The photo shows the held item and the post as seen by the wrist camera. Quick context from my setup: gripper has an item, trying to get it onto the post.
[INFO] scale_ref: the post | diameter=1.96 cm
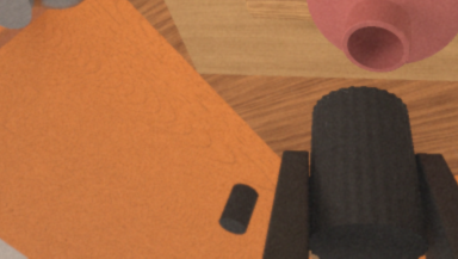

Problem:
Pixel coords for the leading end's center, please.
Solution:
[359, 114]

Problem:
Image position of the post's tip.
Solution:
[375, 48]

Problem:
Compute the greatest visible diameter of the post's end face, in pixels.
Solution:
70

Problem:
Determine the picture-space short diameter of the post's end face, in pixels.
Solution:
51

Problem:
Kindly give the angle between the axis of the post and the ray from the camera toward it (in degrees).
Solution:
42.9

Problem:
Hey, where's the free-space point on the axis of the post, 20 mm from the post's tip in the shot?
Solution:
[365, 103]

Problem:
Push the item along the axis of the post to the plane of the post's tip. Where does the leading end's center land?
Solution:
[369, 59]

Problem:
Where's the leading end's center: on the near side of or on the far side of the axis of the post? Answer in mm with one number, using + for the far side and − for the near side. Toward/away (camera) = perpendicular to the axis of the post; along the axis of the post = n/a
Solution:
5

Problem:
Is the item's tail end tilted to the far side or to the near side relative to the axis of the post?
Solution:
far side

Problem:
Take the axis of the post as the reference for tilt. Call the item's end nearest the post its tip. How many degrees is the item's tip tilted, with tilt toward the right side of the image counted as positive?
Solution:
-11.5°

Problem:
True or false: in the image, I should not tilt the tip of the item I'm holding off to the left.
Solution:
True
